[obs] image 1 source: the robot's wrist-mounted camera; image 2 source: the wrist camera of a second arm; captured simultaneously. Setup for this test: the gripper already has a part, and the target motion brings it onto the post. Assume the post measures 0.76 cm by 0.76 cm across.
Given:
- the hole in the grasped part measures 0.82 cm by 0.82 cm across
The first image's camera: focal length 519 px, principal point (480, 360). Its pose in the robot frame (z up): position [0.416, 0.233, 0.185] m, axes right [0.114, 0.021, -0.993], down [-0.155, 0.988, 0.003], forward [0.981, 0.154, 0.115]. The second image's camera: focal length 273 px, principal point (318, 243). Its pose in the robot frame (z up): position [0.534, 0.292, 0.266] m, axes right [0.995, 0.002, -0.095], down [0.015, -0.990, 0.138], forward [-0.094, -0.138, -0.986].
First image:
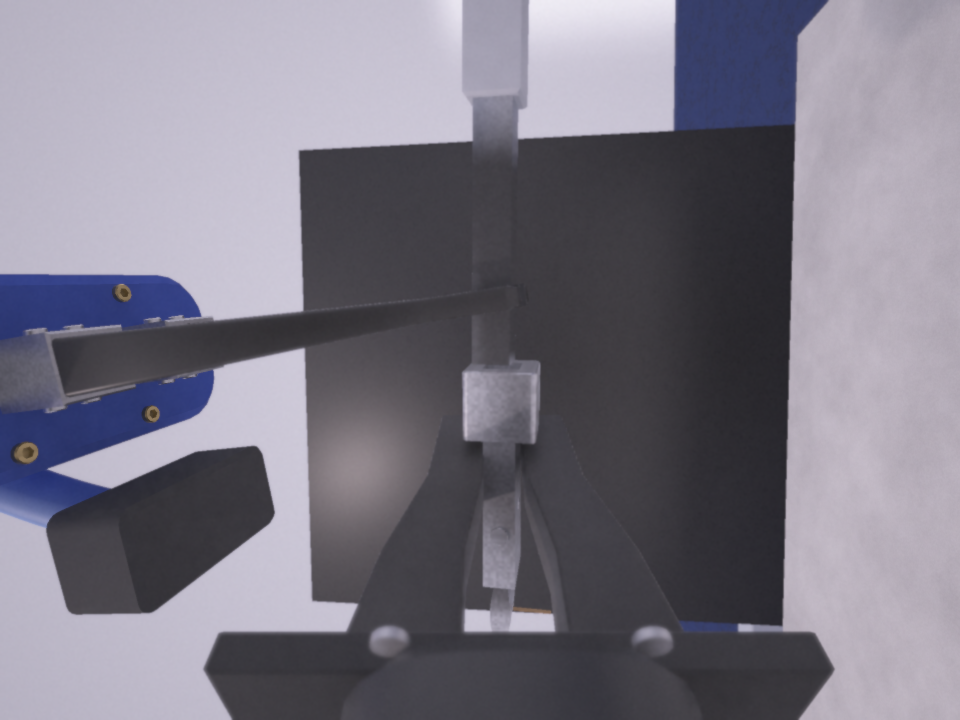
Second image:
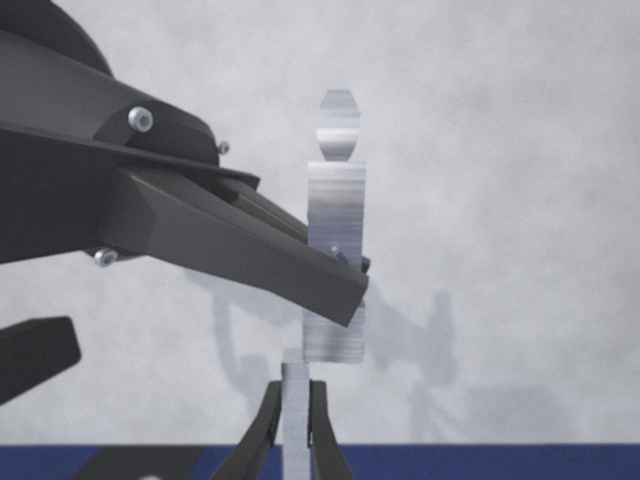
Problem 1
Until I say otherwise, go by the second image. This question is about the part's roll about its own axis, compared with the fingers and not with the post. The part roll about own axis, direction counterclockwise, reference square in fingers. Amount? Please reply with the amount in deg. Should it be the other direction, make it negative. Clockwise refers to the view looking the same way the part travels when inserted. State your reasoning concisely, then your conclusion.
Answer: Across its leading end, its midline runs from (304, 345) to (360, 348)
Square in the fingers, that would run from (305, 343) to (360, 350)
So it's rolled about 10° counterclockwise
Answer: 10
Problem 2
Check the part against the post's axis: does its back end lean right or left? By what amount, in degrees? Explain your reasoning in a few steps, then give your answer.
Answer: Leading end at (332, 346)
50 mm back along its center line: (336, 165)
If it were straight, that would be at (333, 165)
The difference has a component of 3.2 px right
At about 3.9 px/mm, that's 3.2 / 3.9 = 0.8 mm
Its back end leans asin(0.8 / 50) = 1° that way, so its leading end points left
Answer: right, 1°
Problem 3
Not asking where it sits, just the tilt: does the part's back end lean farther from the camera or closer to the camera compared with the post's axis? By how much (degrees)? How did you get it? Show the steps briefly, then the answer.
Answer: If it were straight, the part would be seen about 60° from end-on
It's seen about 60° from end-on
Its back end leans 60 - 60 = 0°
Answer: 0°
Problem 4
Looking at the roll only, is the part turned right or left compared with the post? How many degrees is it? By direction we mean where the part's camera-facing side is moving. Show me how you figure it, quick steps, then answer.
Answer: Across its leading end, its midline runs from (304, 345) to (360, 348)
Matched to the post, that would run from (304, 346) to (359, 347)
So it's rolled about 2° left
Answer: left, 2°
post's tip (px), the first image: (494, 361)
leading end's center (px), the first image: (503, 365)
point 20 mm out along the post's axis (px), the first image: (493, 454)
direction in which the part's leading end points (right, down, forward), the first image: [-0.01, -0.99, -0.17]
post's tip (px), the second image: (295, 355)
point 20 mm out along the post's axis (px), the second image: (294, 288)
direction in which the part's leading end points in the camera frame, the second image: [-0.02, 0.99, 0.16]
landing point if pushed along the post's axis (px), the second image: (331, 355)
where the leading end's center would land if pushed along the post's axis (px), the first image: (503, 354)
